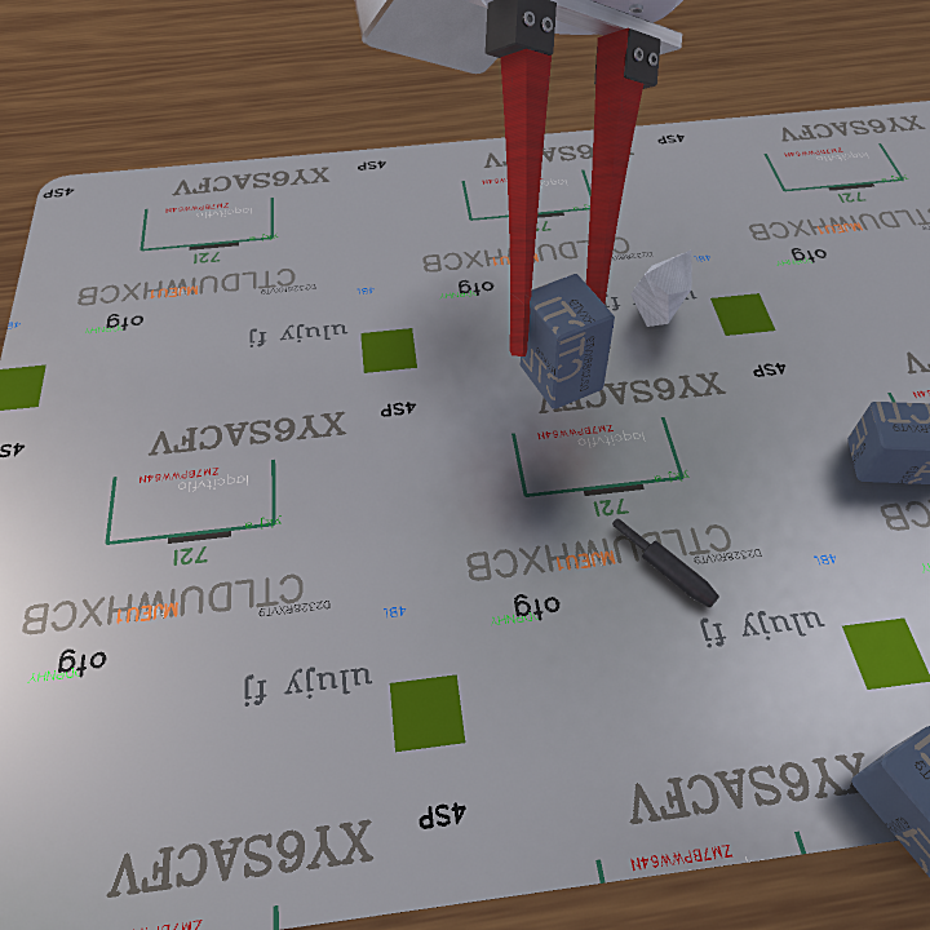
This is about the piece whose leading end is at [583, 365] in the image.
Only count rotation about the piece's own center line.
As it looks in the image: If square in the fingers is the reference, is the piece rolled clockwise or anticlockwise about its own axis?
anticlockwise

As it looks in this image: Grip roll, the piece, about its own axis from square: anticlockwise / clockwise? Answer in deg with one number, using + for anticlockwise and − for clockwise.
28

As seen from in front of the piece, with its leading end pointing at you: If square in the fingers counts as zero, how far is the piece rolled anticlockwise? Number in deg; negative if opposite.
28

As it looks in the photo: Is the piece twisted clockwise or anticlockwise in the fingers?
anticlockwise
